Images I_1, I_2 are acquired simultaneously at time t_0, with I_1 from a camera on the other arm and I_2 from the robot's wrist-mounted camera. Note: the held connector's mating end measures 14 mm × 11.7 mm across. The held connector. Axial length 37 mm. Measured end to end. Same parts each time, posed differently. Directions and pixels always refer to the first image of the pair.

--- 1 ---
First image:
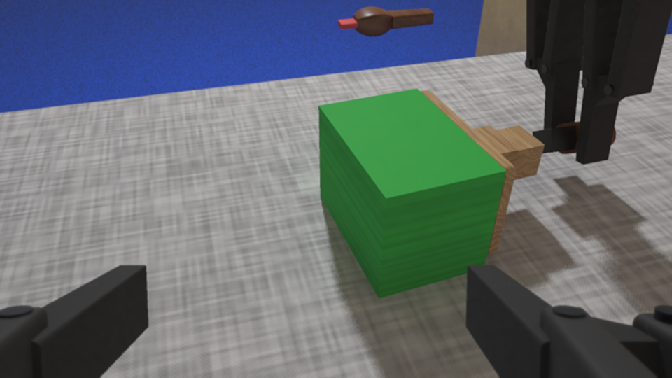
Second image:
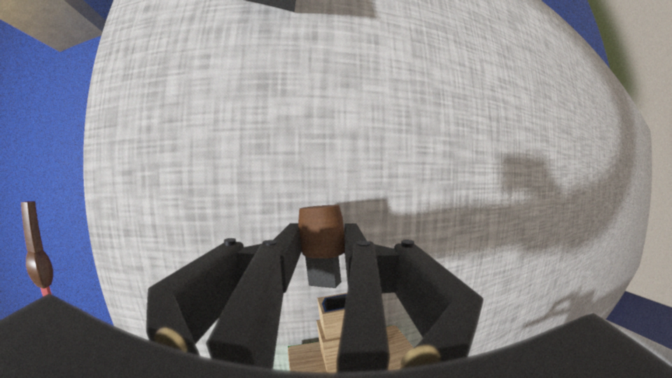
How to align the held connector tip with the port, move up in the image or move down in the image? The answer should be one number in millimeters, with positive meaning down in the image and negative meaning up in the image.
2.4
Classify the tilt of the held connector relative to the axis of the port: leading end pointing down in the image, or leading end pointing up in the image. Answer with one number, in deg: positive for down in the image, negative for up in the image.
-4
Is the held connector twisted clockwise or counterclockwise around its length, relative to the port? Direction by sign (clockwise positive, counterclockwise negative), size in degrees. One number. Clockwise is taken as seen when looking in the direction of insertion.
35
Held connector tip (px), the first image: x=542, y=141
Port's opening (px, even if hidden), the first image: x=527, y=149

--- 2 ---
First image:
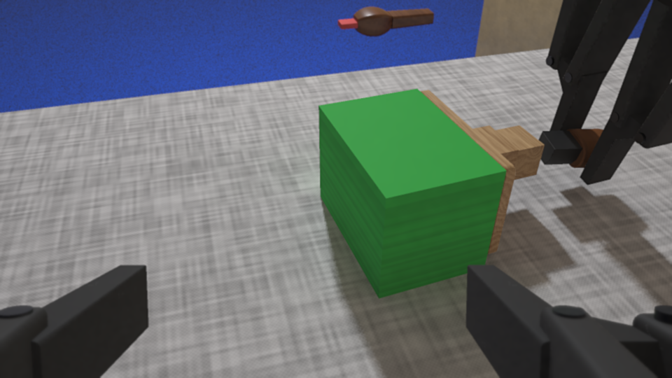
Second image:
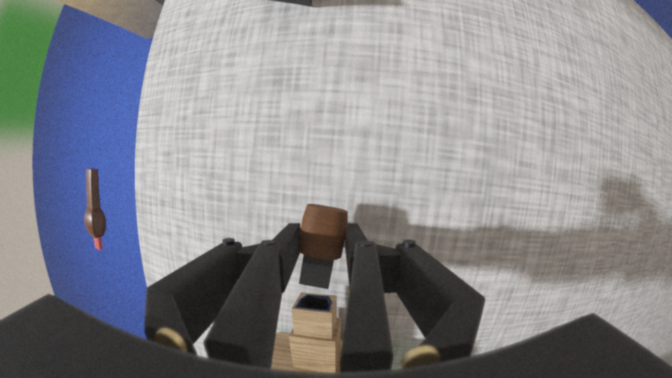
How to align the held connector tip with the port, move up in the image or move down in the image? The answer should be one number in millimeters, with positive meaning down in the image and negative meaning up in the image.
-1.5
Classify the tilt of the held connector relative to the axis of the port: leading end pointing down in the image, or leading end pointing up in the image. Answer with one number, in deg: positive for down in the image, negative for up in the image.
-10
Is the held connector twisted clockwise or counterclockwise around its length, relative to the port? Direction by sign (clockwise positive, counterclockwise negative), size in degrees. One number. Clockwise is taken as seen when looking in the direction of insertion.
-8
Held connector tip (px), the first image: x=543, y=149
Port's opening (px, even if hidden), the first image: x=527, y=149

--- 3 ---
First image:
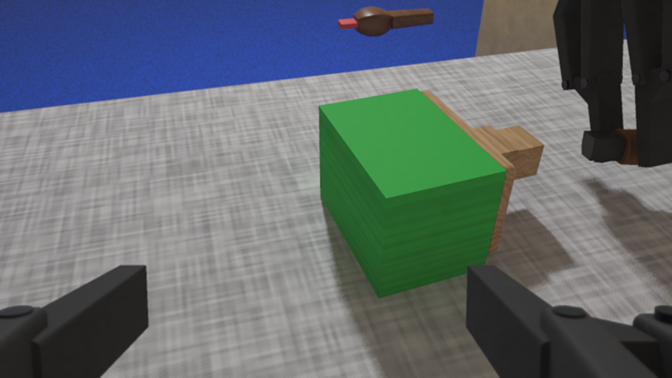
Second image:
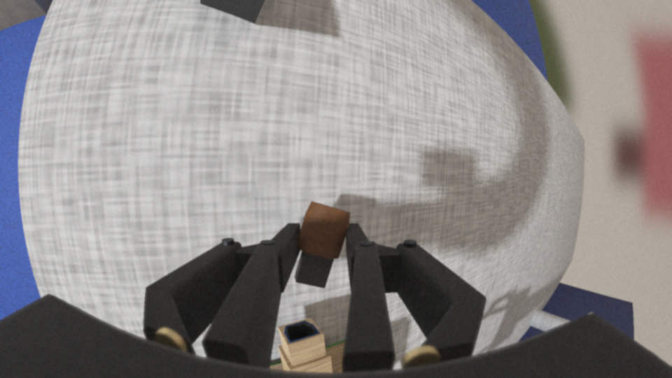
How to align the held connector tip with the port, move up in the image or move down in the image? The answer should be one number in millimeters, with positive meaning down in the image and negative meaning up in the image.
-4.5
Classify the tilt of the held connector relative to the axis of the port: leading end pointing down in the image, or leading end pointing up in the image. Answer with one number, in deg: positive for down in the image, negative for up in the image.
-14
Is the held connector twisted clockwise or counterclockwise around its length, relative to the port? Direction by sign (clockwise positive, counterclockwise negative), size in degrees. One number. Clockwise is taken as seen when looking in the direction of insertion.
15
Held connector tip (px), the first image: x=587, y=146
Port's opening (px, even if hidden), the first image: x=527, y=149

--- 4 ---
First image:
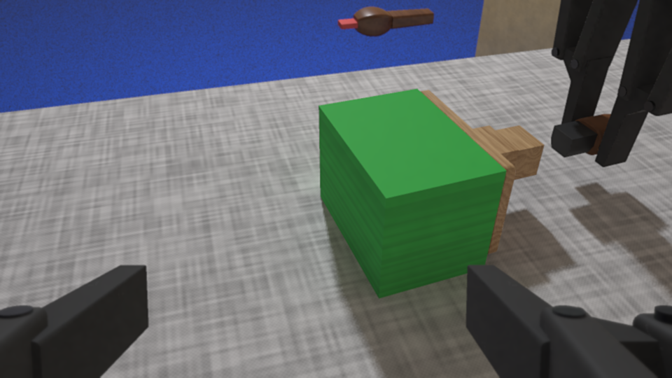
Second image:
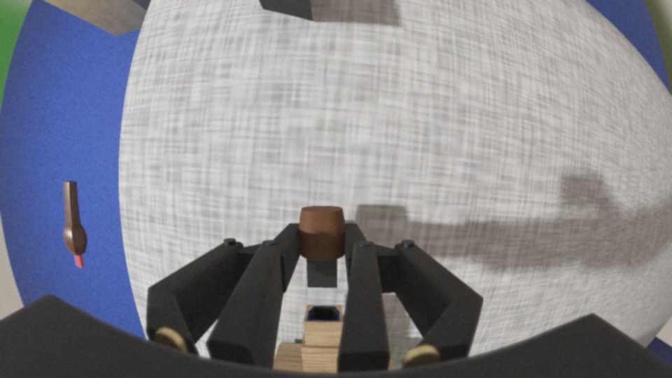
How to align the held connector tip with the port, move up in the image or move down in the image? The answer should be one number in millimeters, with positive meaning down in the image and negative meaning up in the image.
0.0
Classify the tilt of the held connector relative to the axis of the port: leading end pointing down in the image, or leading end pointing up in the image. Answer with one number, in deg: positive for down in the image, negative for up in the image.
0
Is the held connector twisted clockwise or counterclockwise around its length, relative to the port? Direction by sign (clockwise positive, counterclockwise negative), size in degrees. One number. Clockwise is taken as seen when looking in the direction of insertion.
0
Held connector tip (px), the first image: x=560, y=142
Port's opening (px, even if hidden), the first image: x=527, y=149

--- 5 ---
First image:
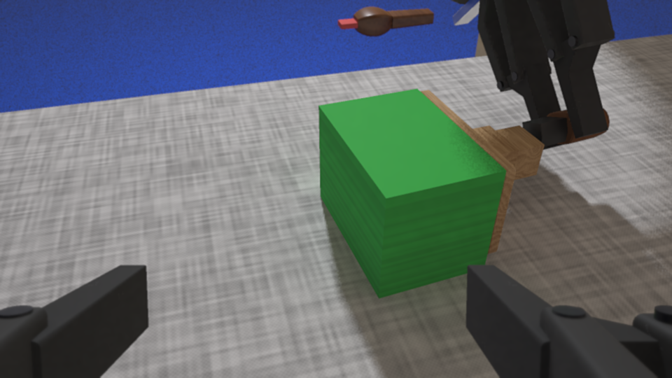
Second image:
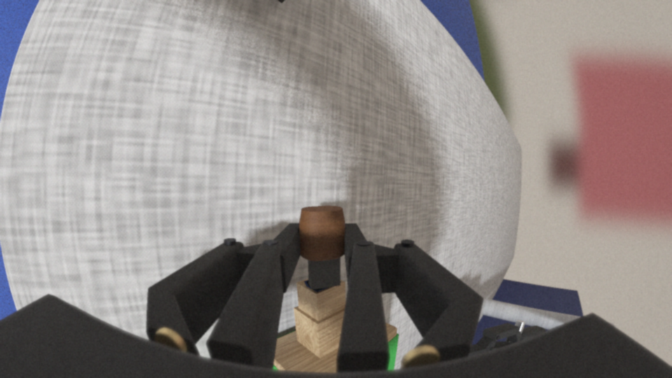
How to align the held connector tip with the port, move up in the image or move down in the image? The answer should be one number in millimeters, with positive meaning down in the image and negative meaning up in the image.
6.6
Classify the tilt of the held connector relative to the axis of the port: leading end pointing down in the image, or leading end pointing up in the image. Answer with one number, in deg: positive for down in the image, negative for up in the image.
1
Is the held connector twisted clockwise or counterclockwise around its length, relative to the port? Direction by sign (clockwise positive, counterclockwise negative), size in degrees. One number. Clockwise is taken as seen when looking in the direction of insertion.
25
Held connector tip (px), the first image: x=532, y=134
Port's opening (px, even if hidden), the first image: x=527, y=149
